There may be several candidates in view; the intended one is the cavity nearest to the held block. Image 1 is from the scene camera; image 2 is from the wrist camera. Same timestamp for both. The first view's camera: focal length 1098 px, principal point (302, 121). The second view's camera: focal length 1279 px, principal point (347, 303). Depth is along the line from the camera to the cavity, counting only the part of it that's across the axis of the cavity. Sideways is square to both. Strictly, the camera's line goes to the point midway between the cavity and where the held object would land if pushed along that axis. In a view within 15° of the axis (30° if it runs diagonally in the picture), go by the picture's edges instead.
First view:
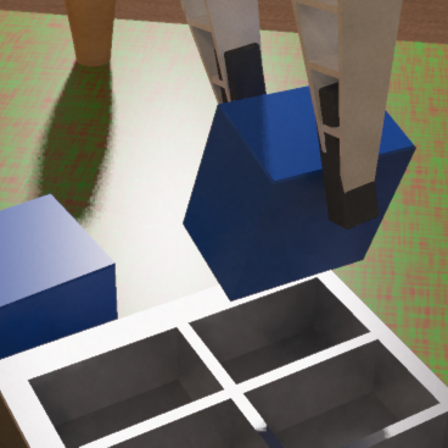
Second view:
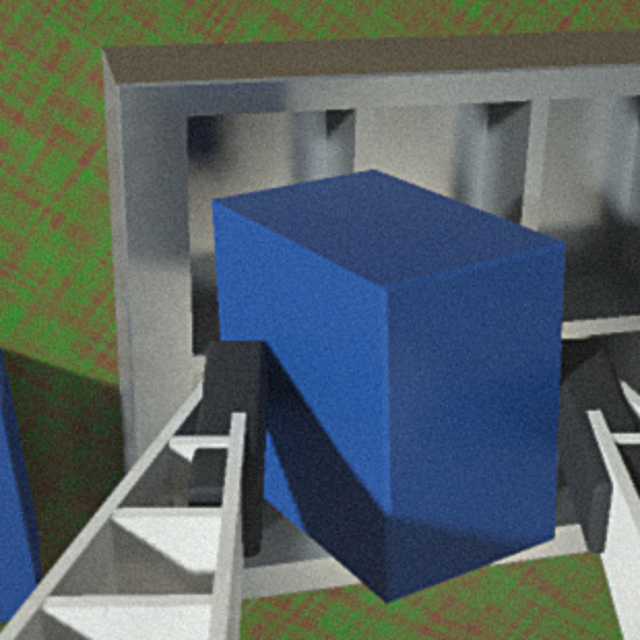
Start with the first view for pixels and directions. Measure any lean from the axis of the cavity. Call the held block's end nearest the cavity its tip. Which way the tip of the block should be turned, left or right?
It should be turned to the right.
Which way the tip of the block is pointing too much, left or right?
It points too much to the left.
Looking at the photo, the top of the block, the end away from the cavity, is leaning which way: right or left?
right
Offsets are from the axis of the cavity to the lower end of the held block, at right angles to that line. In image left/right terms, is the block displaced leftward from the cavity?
Yes
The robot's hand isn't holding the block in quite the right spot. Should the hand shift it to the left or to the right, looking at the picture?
It should shift it to the right.
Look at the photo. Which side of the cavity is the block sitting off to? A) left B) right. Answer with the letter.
A
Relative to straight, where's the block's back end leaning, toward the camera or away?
It's leaning toward the camera.
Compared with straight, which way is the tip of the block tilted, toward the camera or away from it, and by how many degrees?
Away from the camera, 12°
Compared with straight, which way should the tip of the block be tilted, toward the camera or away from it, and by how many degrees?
Toward the camera, 12°
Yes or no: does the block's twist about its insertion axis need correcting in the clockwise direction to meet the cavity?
Yes
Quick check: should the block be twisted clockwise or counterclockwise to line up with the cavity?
clockwise
